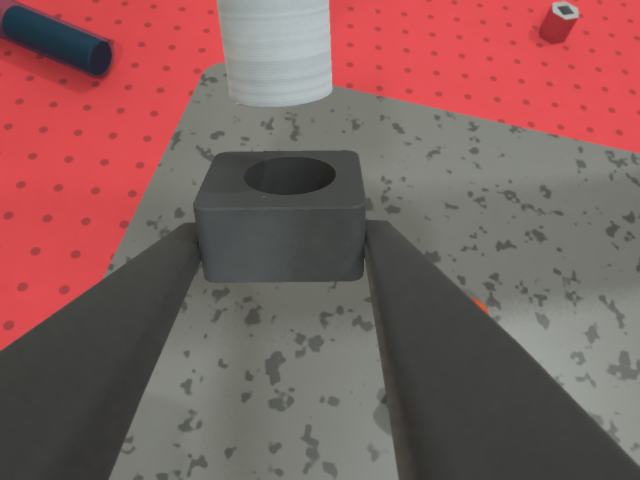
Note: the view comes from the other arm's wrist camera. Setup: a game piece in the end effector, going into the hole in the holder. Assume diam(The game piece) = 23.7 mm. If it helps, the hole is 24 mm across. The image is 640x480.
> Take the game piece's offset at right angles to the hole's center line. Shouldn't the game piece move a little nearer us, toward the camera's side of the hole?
No
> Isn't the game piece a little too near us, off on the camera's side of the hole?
Yes
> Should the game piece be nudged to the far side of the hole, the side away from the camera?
Yes
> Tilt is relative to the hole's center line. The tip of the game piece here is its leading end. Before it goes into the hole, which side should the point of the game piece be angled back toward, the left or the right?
It should be angled back toward the left.
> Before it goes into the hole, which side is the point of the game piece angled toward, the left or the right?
It's angled toward the right.
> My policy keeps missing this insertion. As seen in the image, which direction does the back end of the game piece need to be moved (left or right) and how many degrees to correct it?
Right, 2 degrees
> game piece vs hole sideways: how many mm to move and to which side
1.1 mm, right
